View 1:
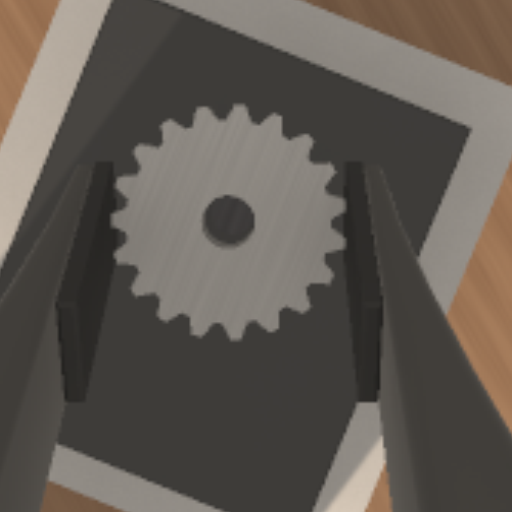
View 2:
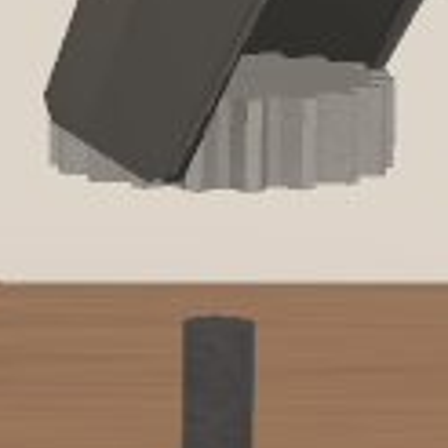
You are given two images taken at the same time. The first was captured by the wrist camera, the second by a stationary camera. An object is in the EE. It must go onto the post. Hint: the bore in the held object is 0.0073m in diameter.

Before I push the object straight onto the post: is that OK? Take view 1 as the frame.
Yes. It's lined up and straight, so slide it straight on.
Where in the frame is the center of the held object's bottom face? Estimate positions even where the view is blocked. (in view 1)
(230, 218)
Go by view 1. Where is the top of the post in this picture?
(233, 212)
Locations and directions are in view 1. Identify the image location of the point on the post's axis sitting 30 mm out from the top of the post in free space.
(226, 225)
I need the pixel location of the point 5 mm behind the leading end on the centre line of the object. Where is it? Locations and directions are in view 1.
(229, 220)
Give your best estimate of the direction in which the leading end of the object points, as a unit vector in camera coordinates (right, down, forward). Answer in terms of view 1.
[0.00, -0.01, 1.00]
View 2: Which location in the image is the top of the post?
(218, 323)
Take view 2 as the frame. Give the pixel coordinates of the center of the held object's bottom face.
(220, 162)
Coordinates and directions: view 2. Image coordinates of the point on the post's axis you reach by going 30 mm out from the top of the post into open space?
(223, 10)
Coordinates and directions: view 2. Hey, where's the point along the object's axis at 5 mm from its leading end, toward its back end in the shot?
(221, 110)
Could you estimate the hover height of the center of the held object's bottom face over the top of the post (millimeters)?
15.5 mm
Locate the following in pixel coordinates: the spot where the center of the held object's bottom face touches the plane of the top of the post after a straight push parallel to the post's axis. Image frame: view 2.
(218, 323)
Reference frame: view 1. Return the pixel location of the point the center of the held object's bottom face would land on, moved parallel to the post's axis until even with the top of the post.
(233, 212)
